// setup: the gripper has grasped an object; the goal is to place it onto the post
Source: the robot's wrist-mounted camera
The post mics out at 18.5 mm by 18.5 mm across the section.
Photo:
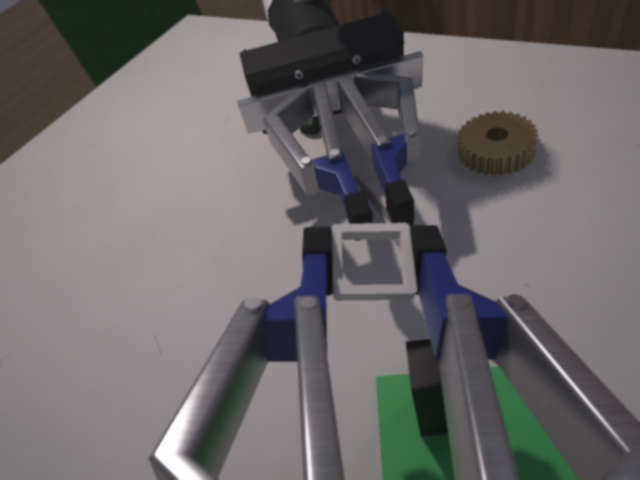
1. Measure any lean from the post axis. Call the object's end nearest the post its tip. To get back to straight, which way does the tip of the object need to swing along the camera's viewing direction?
Toward the camera

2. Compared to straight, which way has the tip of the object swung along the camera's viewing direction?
Away from the camera

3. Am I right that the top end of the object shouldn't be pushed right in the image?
Yes

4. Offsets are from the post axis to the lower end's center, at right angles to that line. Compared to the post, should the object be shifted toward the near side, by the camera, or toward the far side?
Toward the near side, 22.8 mm.

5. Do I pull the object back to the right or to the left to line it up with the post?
right
